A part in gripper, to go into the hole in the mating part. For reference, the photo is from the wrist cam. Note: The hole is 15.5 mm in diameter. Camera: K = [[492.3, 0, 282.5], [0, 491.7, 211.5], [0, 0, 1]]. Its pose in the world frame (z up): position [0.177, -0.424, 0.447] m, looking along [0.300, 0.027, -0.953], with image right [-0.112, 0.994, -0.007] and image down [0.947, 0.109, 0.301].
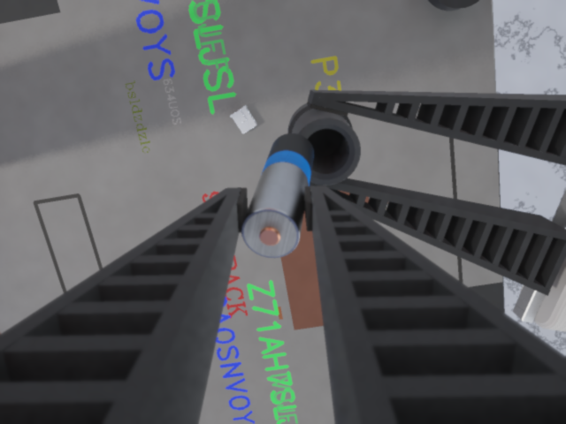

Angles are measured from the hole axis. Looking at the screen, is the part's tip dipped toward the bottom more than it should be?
No
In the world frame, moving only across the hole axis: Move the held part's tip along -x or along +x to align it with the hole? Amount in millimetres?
-x, 1.0 mm
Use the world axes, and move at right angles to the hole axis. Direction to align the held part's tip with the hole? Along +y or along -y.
+y
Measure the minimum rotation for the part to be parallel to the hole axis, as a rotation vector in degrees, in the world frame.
[-5, -12, 0]
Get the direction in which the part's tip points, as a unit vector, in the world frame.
[-0.23, 0.09, -0.97]
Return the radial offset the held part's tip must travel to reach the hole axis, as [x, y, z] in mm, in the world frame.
[-1.0, 11.4, 0.0]
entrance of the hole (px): (326, 152)
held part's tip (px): (292, 153)
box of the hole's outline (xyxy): [303, 129, 349, 175]
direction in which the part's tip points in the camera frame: [0.12, -0.50, 0.86]
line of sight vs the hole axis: 12 degrees
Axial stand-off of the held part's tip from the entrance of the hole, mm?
Unclear when looking along the axis: probably 0 to 13 mm. A side view would help.
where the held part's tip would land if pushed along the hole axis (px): (292, 151)
